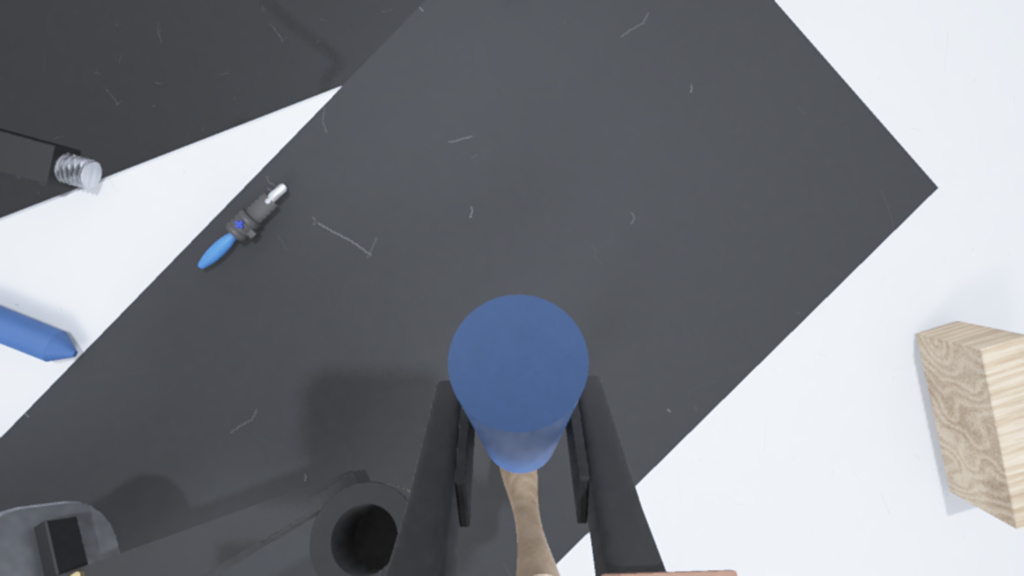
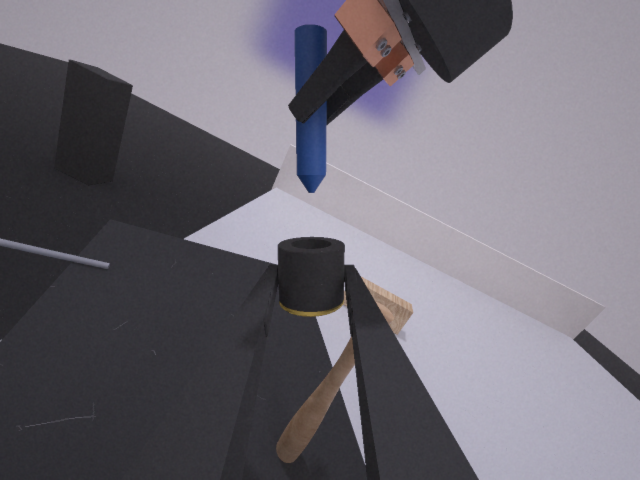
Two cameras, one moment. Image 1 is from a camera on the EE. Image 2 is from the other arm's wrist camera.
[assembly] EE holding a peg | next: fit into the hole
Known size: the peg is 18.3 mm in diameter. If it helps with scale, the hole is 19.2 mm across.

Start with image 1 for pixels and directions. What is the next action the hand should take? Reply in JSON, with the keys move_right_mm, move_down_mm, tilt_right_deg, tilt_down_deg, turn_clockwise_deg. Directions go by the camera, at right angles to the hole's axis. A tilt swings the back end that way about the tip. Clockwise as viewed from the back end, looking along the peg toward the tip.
{"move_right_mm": -44.7, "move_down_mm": 25.0, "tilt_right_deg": 0, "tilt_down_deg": 0, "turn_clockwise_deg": 0}
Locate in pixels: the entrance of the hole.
[364, 539]
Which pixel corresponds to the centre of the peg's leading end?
[520, 440]
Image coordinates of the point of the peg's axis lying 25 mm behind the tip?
[520, 427]
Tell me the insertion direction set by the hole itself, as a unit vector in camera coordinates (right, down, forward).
[0.02, 0.36, 0.93]
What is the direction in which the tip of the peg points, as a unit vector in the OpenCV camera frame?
[0.02, 0.36, 0.93]
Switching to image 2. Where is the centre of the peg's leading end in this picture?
[311, 192]
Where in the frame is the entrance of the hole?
[311, 243]
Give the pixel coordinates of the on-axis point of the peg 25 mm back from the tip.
[311, 151]
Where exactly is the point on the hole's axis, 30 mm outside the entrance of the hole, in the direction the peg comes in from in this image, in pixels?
[310, 178]
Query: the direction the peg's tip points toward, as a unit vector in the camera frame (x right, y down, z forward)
[0.00, 0.97, 0.22]
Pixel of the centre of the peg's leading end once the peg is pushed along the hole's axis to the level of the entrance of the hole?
[311, 224]
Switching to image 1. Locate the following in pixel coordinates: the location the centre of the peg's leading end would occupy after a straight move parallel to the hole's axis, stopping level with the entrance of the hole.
[520, 448]
